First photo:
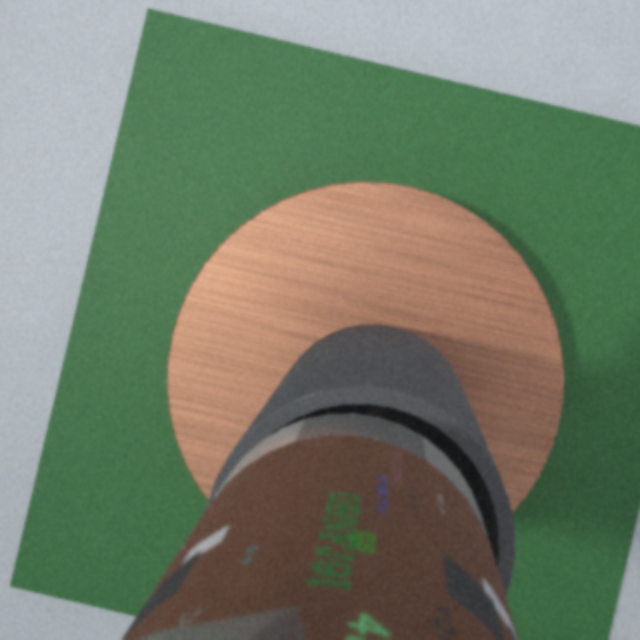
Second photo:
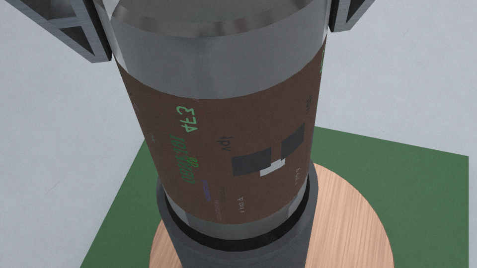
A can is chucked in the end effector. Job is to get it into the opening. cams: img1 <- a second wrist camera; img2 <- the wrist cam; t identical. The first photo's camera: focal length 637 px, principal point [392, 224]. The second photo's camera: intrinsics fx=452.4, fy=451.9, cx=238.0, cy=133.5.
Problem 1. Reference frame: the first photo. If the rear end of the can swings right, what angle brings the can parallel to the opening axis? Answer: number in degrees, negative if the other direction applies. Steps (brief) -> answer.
Leading end at [346, 549]
20 mm back along its center line: [338, 605]
If it were straight, that would be at [338, 605]
The difference has a component of 0.0 px left
At about 5.52 px/mm, that's 0.0 / 5.52 = 0.0 mm
Its rear end leans asin(0.0 / 20) = 0° that way
So: 0
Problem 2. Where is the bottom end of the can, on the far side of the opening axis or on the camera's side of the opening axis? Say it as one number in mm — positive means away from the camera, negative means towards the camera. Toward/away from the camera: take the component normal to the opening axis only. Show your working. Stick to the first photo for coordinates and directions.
The first photo: leading end at [346, 549], opening at [358, 544]
The second photo: leading end at [235, 175], opening at [236, 182]
Let g be the gap along the axis, d the offset away from the first photo's camera, and s the offset to the right in the first photo
s ≈ -2.5 mm
In the first photo it looks 1.2 mm out along the axis: 0.45 g + 0.89 d + 0.02 s = 1.2
In the second photo it looks -0.1 mm across the axis (right is positive): -0.96 d - 0.27 s = -0.1
Solving: g = 1.2 mm, d = 0.8 mm
So: 0.8
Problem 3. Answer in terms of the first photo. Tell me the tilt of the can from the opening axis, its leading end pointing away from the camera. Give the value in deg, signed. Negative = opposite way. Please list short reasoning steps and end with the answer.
If it were straight, the can would be seen about 27° from end-on
It's seen about 27° from end-on
Its rear end leans 27 - 27 = 0°
So: 0
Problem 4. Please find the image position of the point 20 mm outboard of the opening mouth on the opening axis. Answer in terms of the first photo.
[352, 599]
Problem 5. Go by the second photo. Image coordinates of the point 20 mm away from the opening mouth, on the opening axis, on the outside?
[233, 155]
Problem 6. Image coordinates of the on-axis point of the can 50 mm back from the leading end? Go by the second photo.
[226, 96]
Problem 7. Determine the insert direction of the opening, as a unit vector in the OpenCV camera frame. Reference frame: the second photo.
[0.05, 0.59, 0.81]
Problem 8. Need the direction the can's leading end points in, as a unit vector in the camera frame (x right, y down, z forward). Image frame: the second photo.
[0.05, 0.59, 0.81]
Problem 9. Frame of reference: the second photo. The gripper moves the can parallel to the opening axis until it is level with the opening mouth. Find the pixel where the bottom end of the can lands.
[235, 176]
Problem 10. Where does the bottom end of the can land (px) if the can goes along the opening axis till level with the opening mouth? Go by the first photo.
[346, 546]
